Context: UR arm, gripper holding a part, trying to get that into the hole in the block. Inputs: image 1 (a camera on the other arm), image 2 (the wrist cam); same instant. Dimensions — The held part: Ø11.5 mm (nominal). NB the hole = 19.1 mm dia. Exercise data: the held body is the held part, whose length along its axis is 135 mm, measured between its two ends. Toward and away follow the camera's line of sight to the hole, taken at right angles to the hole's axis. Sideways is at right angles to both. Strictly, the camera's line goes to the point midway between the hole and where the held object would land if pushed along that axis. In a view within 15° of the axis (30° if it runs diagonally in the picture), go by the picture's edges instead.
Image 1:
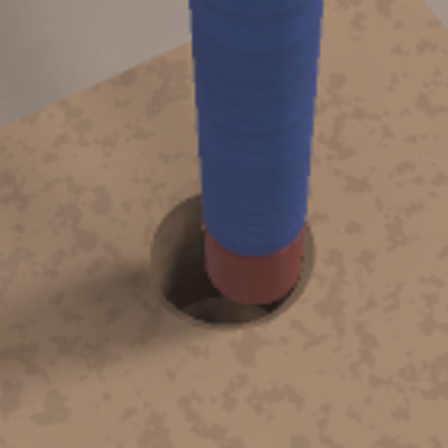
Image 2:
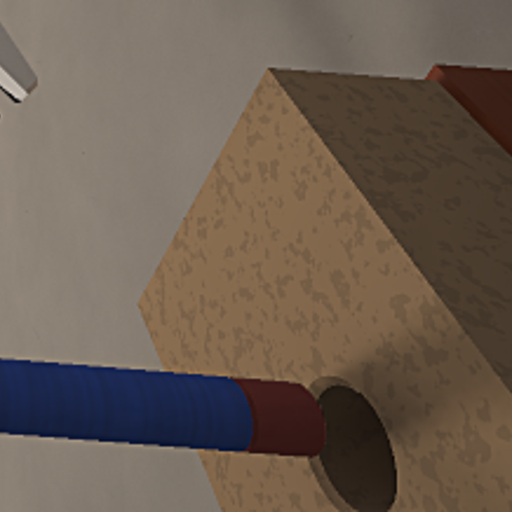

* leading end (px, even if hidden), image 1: [254, 264]
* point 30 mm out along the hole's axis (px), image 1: [231, 115]
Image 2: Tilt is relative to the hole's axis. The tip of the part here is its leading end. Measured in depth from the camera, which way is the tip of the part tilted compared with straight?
Away from the camera
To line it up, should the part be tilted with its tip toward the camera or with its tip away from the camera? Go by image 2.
Tilt it 2° with its tip toward the camera.
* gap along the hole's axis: 3.6 mm
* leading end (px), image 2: [306, 419]
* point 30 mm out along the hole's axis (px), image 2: [168, 435]
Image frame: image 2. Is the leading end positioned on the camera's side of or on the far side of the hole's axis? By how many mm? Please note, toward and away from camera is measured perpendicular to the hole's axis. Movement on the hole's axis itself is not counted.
3.1 mm to the far side
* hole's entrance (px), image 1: [227, 250]
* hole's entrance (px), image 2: [345, 447]
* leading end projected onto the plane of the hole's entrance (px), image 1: [253, 277]
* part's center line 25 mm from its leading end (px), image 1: [255, 155]
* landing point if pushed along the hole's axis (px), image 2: [326, 421]
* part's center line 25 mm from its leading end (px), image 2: [165, 408]
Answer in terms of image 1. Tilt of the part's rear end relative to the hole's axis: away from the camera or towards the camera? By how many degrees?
1° towards
